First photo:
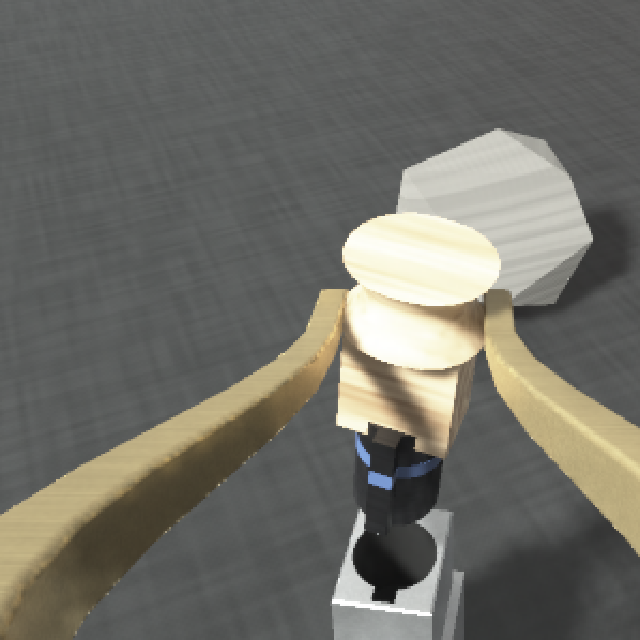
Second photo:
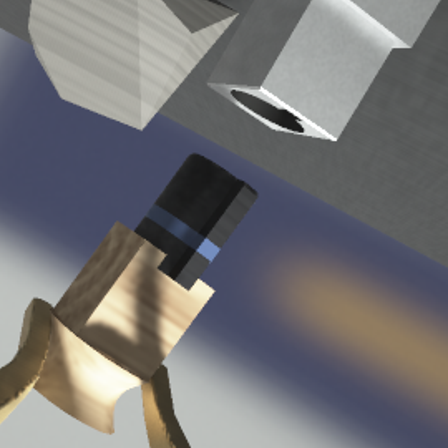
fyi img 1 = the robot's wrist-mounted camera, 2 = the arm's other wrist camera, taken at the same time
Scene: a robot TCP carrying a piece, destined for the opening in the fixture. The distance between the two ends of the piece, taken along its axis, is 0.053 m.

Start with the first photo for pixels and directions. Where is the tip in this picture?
(395, 491)

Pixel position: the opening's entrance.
(394, 553)

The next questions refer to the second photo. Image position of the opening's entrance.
(267, 111)

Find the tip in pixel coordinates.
(223, 175)

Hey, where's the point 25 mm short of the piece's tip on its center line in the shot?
(147, 280)

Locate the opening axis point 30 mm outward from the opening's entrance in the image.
(185, 249)

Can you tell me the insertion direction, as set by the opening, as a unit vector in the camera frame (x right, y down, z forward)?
[0.50, -0.86, -0.10]

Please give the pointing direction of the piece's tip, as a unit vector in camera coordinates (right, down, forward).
[0.58, -0.81, -0.06]

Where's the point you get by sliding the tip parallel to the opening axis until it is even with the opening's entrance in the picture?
(262, 110)

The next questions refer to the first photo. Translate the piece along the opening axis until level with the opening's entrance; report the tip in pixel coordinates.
(397, 545)

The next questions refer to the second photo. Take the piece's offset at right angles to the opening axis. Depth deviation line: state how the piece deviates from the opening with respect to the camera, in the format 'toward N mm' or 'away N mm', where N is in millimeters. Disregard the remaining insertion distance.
away 1.5 mm

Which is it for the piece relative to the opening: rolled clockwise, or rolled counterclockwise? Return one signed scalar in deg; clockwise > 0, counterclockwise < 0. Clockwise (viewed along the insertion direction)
9

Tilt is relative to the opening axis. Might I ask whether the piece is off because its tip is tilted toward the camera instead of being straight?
No

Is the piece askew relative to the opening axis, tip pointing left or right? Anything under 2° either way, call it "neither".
Right

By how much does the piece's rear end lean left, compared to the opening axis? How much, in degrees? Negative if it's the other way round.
6

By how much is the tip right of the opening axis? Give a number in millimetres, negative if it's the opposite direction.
-0.9

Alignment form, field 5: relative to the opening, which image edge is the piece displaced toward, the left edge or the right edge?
Left edge

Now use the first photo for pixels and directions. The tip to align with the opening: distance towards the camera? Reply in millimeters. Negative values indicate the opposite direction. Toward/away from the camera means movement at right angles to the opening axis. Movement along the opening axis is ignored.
1.6

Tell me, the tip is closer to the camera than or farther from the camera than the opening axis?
Farther
